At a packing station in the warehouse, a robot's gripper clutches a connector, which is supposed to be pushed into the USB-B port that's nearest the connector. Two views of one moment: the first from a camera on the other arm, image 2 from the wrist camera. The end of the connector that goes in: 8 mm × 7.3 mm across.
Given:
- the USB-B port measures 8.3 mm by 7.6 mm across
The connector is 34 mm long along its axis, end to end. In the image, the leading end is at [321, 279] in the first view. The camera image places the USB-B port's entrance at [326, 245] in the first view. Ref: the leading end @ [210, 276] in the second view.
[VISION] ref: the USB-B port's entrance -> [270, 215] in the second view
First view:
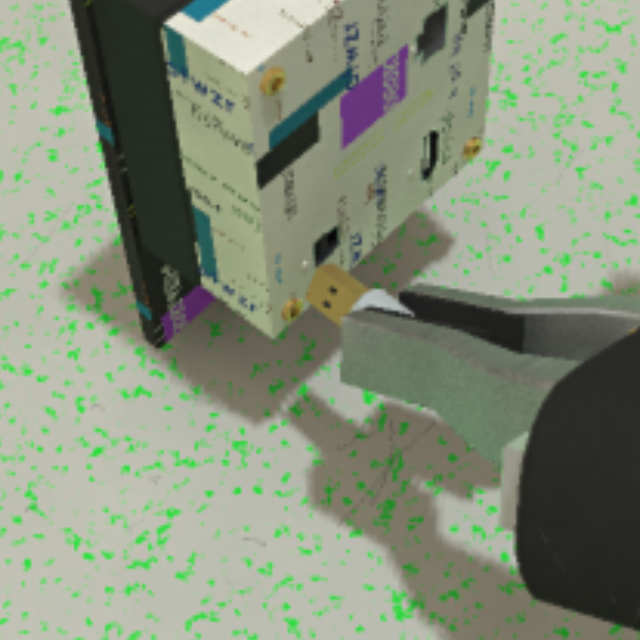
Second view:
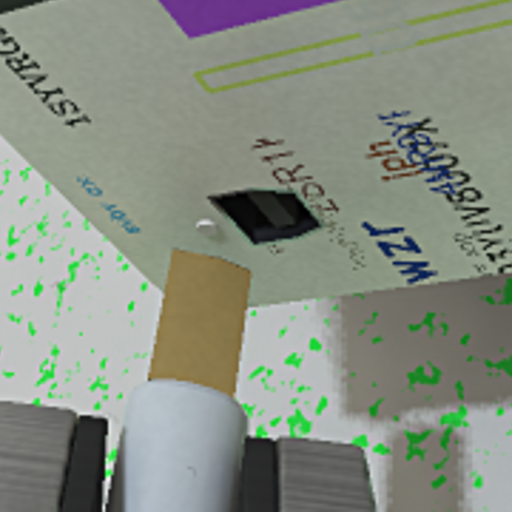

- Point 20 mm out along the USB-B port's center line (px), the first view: [399, 296]
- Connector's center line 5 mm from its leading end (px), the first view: [338, 292]
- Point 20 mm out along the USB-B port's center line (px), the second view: [254, 444]
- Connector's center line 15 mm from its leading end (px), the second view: [182, 446]
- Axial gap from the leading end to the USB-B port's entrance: 4.4 mm
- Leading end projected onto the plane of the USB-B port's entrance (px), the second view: [215, 233]
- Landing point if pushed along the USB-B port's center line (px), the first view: [305, 267]
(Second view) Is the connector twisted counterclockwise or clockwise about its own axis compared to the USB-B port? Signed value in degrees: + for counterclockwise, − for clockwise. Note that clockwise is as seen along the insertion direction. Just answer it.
-31.8
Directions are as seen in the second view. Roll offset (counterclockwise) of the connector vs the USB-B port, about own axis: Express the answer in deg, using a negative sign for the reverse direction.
-31.8
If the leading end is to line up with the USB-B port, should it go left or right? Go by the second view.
Right
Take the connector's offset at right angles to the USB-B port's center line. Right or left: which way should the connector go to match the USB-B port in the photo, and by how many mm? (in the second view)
Right, 5.0 mm
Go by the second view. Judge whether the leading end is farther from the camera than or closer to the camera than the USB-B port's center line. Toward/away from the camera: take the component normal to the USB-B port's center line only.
Farther
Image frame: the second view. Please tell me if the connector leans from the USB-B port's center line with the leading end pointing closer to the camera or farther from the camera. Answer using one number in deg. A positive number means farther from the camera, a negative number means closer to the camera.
-0.3
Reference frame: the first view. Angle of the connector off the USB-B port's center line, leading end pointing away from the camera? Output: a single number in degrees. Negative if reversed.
2.4
